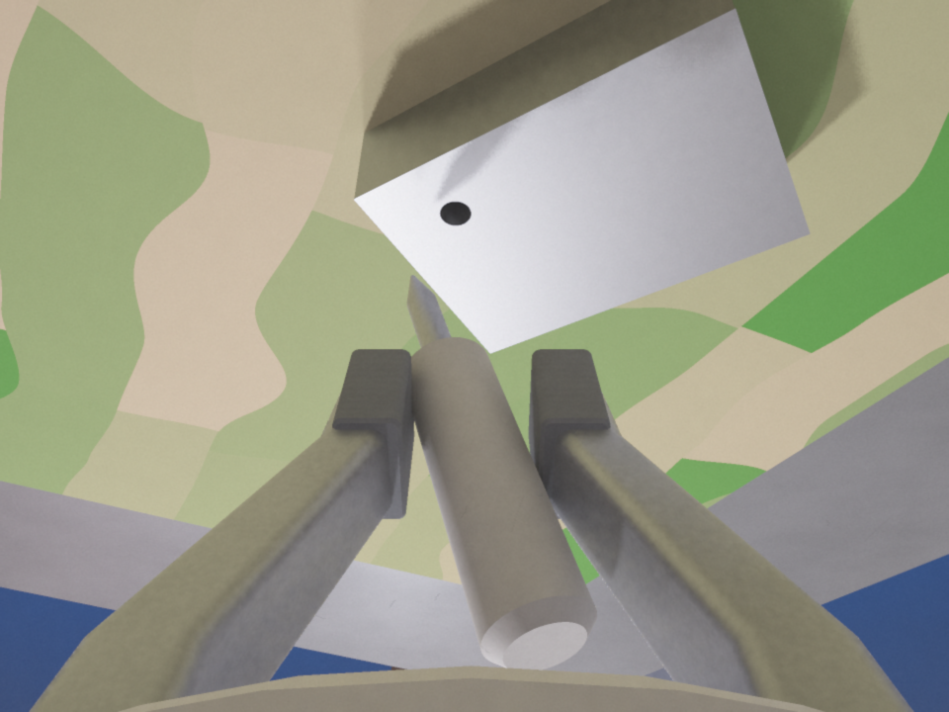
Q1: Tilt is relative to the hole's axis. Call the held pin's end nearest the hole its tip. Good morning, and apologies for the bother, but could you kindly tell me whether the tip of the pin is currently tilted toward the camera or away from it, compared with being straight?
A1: Away
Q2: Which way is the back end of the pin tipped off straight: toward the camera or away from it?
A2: The back end is tipped toward the camera.
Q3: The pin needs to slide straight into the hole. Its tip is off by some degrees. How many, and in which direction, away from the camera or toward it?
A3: 10 degrees, away from the camera.
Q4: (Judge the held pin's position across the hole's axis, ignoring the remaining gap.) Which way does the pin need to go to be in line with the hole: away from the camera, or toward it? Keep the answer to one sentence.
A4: It needs to go toward the camera.
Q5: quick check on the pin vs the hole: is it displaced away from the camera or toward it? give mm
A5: away from the camera, 6.5 mm
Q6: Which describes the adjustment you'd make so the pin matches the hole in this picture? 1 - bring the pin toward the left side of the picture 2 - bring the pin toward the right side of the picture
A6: 2
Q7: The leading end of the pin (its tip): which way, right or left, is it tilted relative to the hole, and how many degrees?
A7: Left, 14°
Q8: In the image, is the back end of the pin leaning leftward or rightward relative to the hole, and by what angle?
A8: Rightward, 14°
